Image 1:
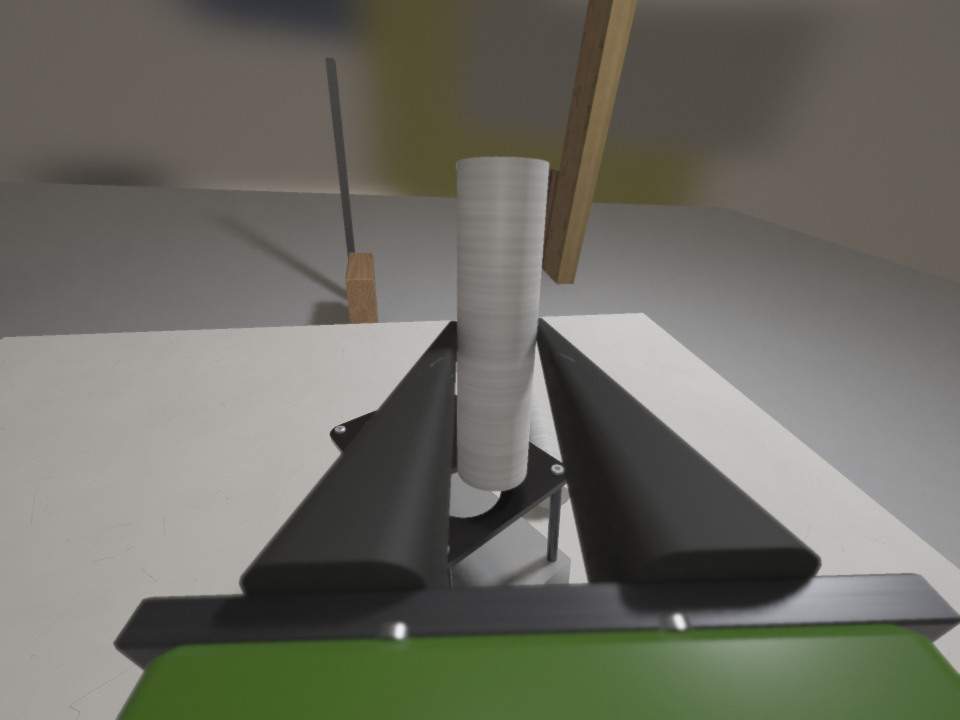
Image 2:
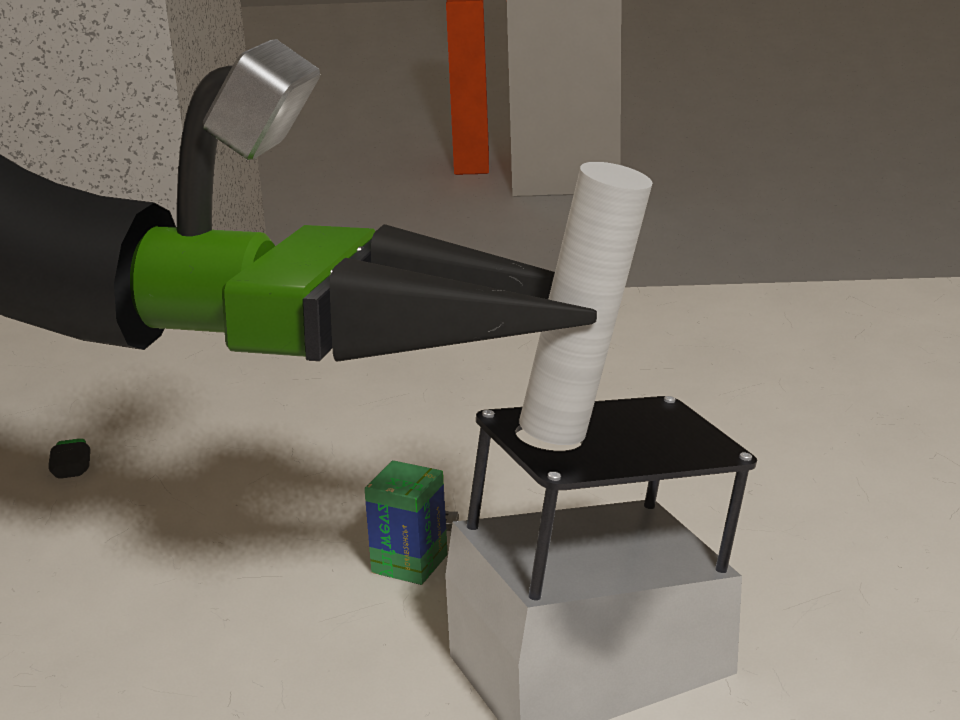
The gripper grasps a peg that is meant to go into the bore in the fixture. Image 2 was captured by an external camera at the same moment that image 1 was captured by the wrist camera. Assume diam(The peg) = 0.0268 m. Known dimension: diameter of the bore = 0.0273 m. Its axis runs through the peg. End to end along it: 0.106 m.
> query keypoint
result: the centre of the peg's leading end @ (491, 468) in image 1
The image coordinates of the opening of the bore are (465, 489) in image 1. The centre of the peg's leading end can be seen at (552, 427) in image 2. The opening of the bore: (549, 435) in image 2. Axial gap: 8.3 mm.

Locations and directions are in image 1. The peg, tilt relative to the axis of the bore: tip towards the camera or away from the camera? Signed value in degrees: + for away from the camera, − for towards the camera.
-5

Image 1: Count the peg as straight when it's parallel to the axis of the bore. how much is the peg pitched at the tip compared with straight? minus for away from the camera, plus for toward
+5°

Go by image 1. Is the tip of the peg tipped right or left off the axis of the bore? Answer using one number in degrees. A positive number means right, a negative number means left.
-3

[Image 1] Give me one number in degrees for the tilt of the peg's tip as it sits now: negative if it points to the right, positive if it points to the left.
+3°
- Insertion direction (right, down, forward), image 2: [-0.13, 0.92, 0.37]
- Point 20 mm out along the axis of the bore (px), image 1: (463, 448)

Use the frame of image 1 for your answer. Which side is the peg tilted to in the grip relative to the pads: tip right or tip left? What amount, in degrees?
Left, 3°
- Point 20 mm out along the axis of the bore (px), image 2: (556, 390)
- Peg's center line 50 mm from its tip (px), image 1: (496, 345)
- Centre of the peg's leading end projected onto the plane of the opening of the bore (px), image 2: (549, 446)
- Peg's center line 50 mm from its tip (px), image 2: (581, 313)
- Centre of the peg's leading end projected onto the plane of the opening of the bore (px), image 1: (492, 484)

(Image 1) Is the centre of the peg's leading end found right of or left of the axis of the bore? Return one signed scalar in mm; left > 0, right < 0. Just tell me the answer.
-11

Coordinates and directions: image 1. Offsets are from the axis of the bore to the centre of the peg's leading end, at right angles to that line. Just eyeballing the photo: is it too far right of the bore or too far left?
It's too far right.

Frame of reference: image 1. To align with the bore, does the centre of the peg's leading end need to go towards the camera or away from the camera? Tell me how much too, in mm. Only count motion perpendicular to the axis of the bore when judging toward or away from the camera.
Towards, 2 mm

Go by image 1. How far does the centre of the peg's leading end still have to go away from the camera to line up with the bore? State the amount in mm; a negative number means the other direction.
-2
